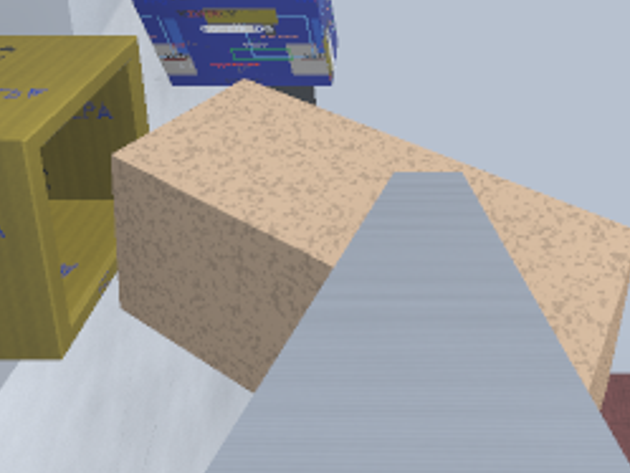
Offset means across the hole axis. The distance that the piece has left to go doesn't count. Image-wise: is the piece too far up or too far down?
Too far down

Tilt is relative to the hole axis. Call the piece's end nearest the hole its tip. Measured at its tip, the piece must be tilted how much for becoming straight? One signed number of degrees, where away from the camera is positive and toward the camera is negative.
-19°

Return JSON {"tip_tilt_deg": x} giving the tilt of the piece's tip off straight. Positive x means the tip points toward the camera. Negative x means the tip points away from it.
{"tip_tilt_deg": -19}

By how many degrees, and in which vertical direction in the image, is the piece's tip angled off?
20° up
